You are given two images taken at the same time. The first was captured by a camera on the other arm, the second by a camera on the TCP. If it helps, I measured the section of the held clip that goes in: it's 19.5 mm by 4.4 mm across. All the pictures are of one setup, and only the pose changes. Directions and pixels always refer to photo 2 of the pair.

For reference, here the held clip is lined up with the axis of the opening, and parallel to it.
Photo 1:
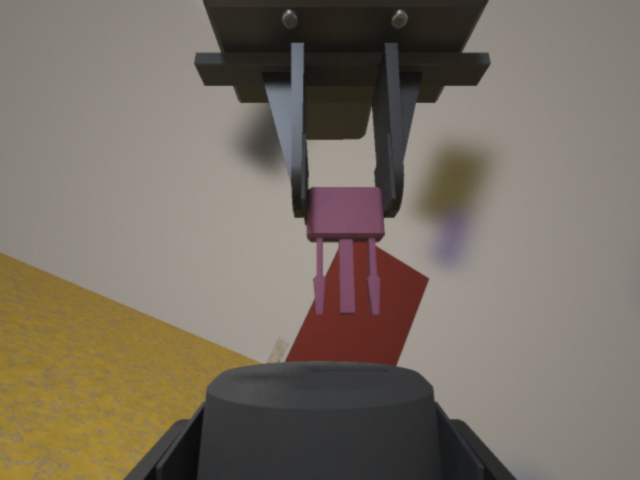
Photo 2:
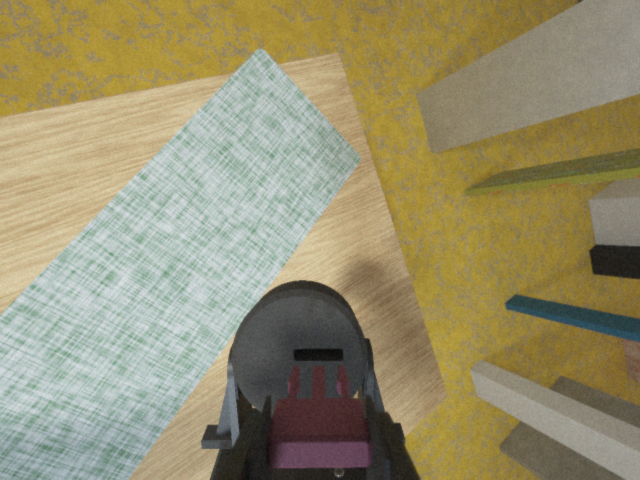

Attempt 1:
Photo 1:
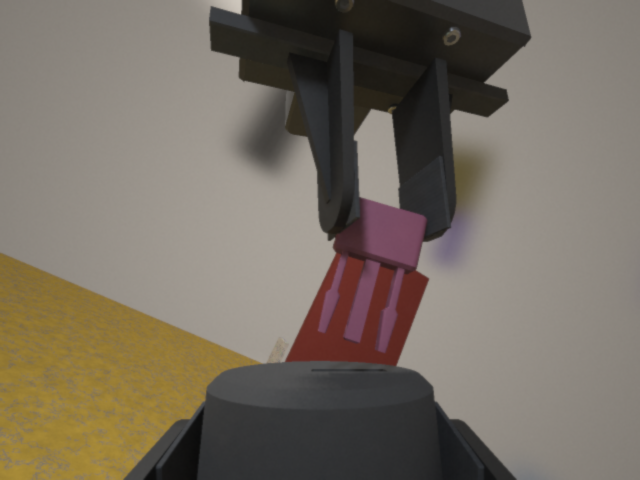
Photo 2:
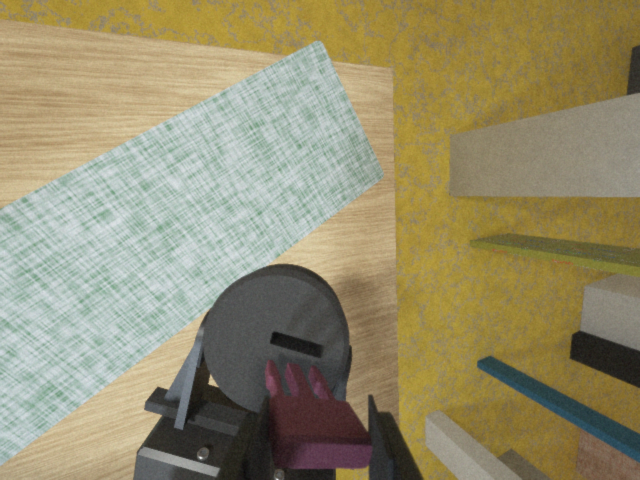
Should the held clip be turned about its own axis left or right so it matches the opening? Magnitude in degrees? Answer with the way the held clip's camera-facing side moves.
Right, 1.2°
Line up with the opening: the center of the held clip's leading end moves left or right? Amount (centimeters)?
0.0 cm
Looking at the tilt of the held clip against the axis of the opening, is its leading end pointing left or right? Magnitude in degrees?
Left, 17.5°
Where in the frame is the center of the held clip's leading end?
(291, 368)
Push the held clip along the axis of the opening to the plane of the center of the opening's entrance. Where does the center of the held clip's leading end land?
(292, 360)
